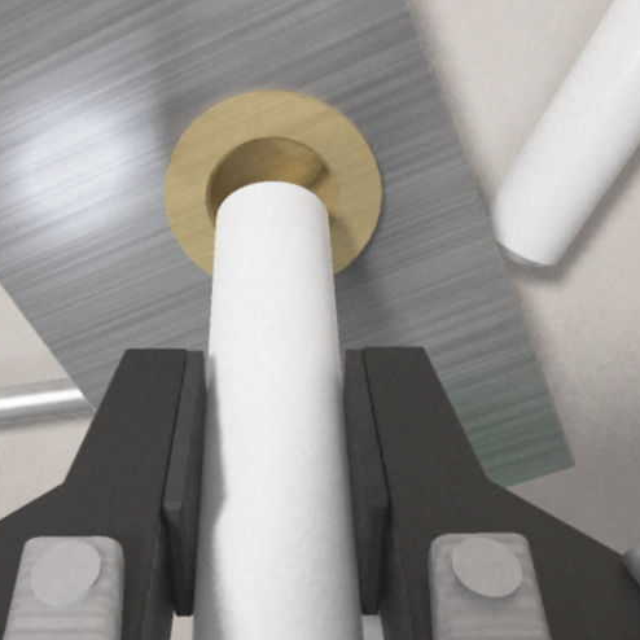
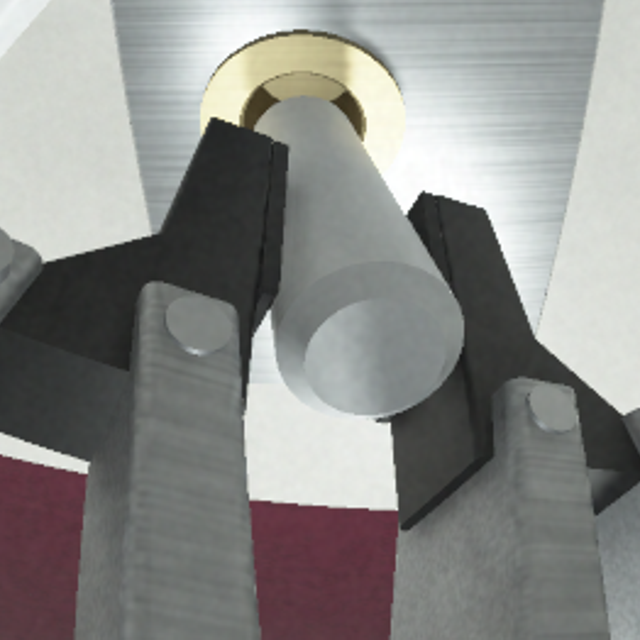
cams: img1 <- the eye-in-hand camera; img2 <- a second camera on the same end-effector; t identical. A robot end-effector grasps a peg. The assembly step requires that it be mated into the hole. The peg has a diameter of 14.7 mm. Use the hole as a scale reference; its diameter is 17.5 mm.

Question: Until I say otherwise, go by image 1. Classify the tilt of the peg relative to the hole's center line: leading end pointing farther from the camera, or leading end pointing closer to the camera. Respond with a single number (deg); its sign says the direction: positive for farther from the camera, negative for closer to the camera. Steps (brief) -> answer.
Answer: Leading end at x=272, y=211
50 mm back along its center line: x=277, y=623
If it were straight, that would be at x=273, y=514
The difference has a component of 139.5 px farther from the camera
At about 8.36 px/mm, that's 139.5 / 8.36 = 16.7 mm
Its tail end leans asin(16.7 / 50) = 20° that way, so its leading end points closer to the camera
=> -20
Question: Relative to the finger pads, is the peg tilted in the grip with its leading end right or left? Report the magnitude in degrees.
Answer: 0°
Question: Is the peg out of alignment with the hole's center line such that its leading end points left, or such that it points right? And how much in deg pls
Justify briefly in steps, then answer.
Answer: Leading end at x=272, y=211
50 mm back along its center line: x=277, y=623
If it were straight, that would be at x=273, y=514
The difference has a component of 3.4 px right
At about 12.52 px/mm, that's 3.4 / 12.52 = 0.3 mm
Its tail end leans asin(0.3 / 50) = 0° that way
=> 0°
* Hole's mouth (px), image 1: x=272, y=200
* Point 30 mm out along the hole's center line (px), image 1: x=273, y=326
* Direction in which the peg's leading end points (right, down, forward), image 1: [-0.01, -0.73, 0.68]
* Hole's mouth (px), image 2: x=302, y=127
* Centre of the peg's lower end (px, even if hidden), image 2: x=301, y=142
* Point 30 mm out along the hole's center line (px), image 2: x=296, y=274
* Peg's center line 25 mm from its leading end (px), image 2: x=324, y=209
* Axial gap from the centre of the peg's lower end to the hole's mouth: 3.7 mm
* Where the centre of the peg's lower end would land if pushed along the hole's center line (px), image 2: x=302, y=127
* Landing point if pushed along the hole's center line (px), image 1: x=272, y=199
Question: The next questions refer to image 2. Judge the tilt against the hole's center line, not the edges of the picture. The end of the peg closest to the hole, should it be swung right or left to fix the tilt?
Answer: It should be swung right.
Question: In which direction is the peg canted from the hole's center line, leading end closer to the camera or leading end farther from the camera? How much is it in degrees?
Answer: 18° farther
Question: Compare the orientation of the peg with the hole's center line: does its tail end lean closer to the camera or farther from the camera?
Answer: Closer
